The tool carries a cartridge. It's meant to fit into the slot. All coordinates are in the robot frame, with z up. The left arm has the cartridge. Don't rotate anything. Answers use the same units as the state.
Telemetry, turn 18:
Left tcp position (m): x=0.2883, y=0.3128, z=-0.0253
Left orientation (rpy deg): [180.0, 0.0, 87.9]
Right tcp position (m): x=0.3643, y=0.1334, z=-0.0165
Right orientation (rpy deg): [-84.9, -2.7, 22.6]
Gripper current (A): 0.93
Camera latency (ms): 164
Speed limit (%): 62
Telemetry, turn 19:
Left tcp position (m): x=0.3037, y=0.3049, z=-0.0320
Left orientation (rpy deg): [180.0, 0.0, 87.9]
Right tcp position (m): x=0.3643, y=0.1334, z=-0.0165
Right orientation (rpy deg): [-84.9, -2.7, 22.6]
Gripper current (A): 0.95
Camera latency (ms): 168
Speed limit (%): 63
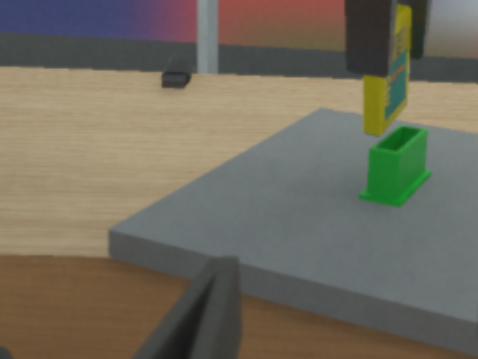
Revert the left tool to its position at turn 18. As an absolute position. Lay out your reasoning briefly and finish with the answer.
Now at x=0.3037, y=0.3049, z=-0.0320
Move by x=-0.0154, y=0.0079, z=0.0067
x: 0.3037 - 0.0154 = 0.2883
y: 0.3049 + 0.0079 = 0.3128
z: -0.0320 + 0.0067 = -0.0253
Answer: x=0.2883, y=0.3128, z=-0.0253

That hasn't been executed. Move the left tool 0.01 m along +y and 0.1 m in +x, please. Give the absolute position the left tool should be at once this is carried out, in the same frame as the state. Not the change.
x=0.4037, y=0.3149, z=-0.0320
